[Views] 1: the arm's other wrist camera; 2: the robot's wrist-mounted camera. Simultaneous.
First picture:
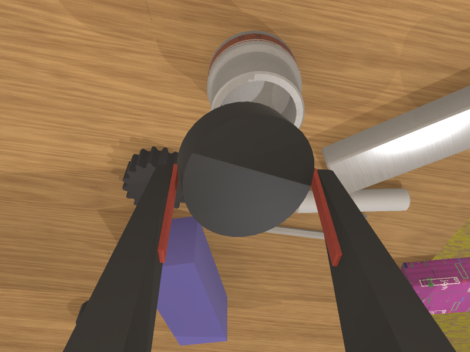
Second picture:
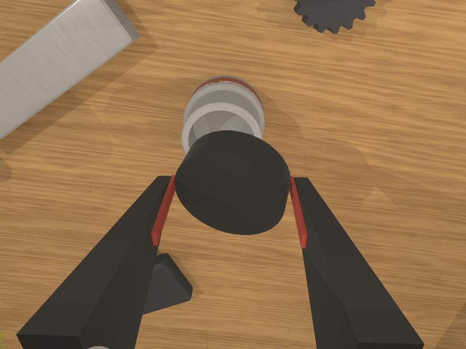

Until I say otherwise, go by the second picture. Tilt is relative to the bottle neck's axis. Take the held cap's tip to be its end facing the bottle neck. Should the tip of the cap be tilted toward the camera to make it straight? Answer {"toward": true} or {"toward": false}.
{"toward": false}

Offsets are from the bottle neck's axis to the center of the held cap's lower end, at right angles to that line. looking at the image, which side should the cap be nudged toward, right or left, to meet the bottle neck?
left

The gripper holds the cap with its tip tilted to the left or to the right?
The tip is tilted to the right.

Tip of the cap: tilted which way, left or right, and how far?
13° to the right

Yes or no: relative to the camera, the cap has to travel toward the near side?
No
